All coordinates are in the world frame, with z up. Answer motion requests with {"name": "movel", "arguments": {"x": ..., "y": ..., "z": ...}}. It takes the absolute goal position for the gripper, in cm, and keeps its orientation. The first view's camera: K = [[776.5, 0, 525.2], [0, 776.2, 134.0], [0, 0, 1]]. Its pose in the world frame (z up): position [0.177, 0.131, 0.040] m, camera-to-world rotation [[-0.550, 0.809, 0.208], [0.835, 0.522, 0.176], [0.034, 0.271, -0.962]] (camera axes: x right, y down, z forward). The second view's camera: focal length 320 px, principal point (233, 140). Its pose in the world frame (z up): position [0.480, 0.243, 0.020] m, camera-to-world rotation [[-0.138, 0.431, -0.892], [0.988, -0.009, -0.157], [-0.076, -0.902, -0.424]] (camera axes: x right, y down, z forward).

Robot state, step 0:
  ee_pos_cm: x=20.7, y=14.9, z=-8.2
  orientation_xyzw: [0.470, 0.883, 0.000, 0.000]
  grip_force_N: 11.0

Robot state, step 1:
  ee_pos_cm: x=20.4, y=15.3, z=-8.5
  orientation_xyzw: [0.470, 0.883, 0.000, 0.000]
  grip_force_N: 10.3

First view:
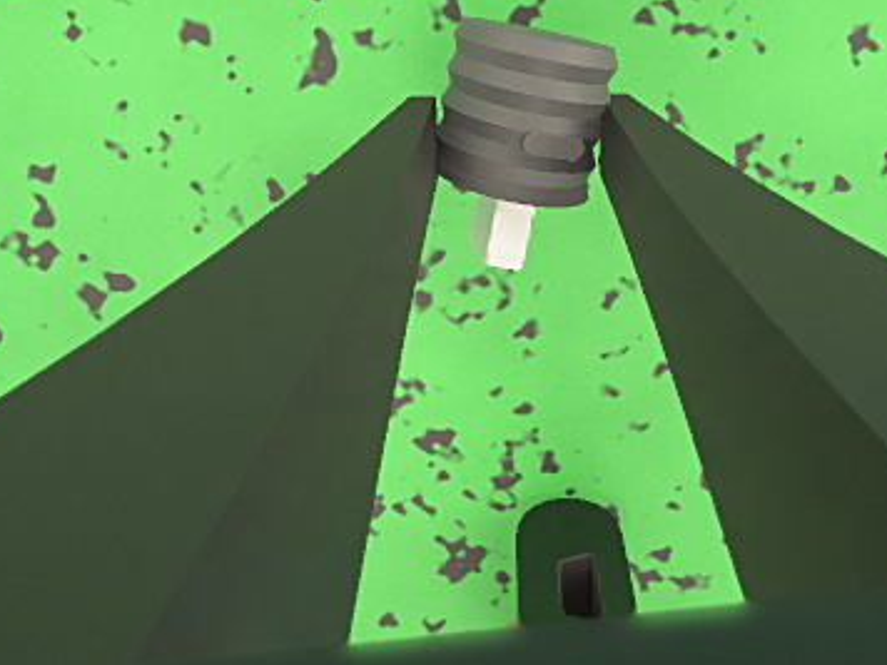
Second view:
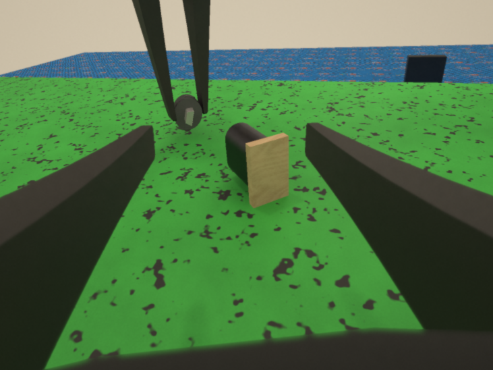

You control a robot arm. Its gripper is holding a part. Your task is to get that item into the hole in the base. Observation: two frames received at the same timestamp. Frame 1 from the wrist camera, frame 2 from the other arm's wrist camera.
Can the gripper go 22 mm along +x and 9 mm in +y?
{"name": "movel", "arguments": {"x": 22.6, "y": 16.2, "z": -8.5}}

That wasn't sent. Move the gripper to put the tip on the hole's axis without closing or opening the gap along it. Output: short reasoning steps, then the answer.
Now at x=20.4, y=15.3, z=-8.5
Move by x=-0.8, y=1.3, z=0.0
x: 20.4 - 0.8 = 19.6
y: 15.3 + 1.3 = 16.6
z: -8.5 + 0.0 = -8.5
Final answer: {"name": "movel", "arguments": {"x": 19.6, "y": 16.6, "z": -8.5}}

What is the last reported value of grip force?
10.3 N
